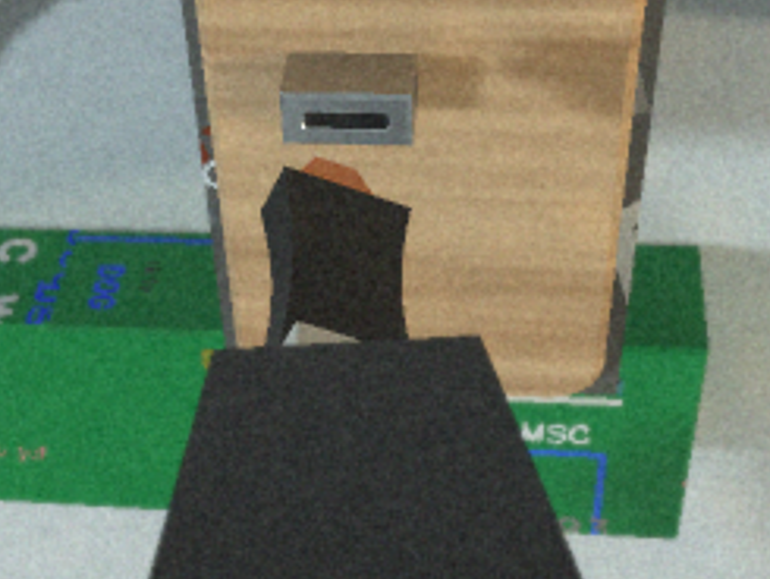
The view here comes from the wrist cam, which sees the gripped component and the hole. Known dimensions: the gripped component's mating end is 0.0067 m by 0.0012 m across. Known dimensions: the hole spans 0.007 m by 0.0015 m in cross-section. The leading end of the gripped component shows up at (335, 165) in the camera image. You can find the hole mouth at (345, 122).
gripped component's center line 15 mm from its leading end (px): (336, 302)
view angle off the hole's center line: 37°
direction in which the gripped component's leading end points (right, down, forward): [0.04, -0.72, 0.69]
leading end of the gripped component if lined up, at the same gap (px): (335, 182)
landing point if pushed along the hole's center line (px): (345, 106)
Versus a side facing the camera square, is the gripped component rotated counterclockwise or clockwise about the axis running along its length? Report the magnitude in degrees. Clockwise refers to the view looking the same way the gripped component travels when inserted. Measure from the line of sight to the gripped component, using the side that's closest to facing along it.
clockwise, 24°
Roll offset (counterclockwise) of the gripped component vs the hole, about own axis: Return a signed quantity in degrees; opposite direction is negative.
-26
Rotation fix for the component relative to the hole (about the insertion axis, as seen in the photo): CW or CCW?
CCW
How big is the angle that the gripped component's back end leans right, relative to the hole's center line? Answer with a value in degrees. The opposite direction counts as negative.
+7
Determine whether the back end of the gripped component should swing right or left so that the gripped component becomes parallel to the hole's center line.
left
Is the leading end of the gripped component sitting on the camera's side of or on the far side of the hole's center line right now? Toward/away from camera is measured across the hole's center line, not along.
camera's side
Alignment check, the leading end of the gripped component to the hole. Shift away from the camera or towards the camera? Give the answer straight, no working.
away
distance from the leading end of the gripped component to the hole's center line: 2 mm
